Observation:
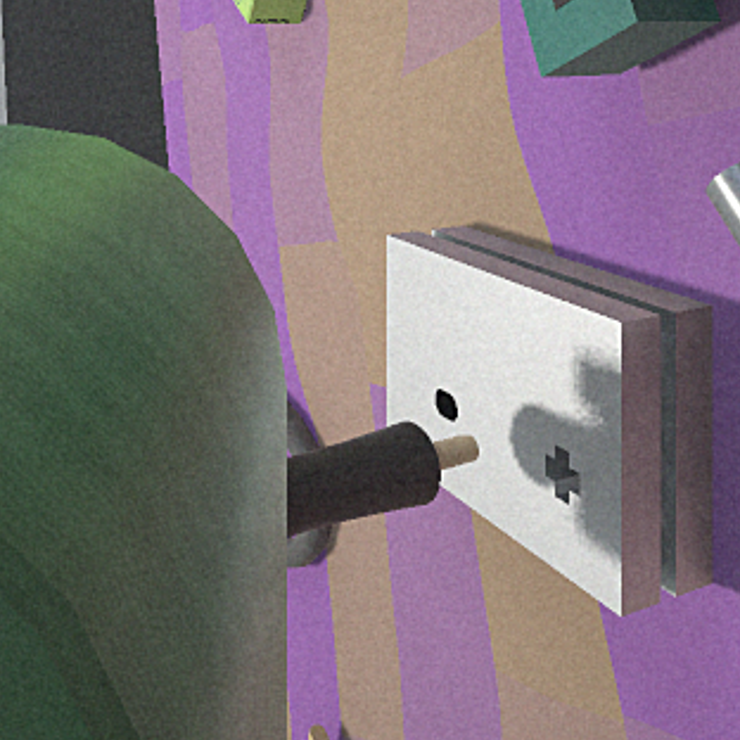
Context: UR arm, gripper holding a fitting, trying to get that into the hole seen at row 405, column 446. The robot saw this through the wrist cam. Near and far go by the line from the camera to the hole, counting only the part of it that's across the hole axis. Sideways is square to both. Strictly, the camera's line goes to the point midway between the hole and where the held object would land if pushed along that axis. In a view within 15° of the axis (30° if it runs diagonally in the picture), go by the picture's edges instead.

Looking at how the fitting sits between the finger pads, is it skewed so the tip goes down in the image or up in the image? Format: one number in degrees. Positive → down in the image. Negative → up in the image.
0
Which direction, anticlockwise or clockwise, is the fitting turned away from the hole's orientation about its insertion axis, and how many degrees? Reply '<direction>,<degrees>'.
anticlockwise,21
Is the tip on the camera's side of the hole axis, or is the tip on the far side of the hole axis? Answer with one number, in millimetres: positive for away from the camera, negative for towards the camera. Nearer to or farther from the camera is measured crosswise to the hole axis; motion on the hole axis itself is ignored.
-15.8
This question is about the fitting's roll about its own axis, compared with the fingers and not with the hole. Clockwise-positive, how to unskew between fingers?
+21°
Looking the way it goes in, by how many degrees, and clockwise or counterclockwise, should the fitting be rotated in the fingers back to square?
It should be rotated 21° clockwise back to square.
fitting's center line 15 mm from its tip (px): (383, 470)
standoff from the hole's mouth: 7.7 mm
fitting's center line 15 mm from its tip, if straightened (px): (381, 468)
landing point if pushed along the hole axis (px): (508, 438)
